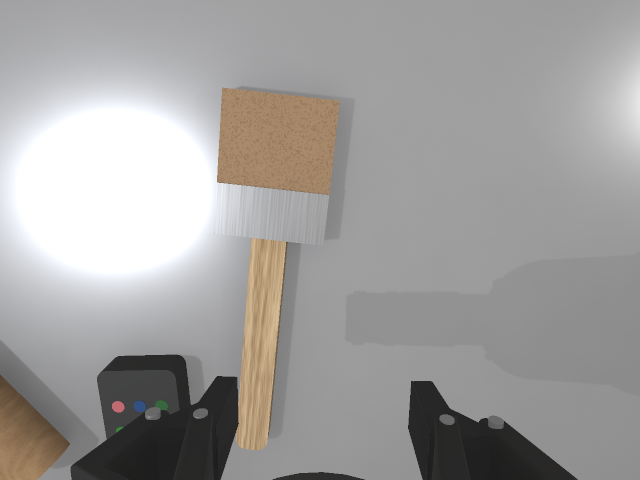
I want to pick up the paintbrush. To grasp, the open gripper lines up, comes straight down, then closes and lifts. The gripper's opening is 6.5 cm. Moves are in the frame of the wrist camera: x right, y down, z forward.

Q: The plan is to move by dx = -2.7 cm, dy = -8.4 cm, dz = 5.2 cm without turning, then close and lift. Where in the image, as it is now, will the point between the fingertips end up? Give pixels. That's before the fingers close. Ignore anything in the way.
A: (269, 195)

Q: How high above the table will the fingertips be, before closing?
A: 1.1 cm

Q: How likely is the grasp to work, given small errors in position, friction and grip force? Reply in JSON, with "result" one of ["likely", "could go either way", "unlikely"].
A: {"result": "could go either way"}

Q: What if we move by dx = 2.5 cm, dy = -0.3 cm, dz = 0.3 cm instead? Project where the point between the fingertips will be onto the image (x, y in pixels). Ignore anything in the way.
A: (388, 392)

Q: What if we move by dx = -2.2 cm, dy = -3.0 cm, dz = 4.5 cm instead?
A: (277, 306)

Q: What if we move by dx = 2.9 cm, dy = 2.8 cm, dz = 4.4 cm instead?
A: (383, 425)

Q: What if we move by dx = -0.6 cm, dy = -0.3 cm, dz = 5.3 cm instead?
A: (310, 357)

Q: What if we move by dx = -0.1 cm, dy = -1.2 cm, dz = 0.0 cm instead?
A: (321, 370)

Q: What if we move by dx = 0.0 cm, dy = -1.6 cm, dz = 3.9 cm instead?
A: (322, 336)
